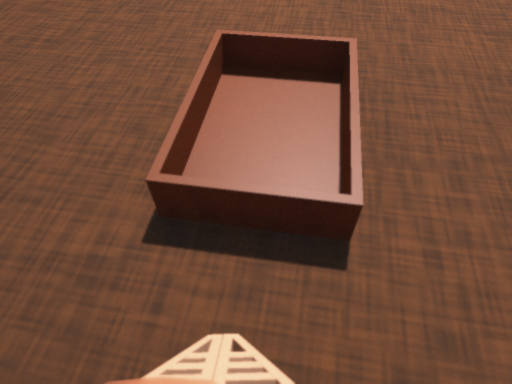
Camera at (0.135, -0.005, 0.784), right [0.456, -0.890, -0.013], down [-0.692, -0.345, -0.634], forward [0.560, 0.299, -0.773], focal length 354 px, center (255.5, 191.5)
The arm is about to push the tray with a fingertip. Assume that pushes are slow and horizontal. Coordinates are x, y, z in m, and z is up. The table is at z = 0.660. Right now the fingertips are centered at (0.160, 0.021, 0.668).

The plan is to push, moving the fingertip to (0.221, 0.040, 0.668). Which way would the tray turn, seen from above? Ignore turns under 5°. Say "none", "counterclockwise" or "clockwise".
none
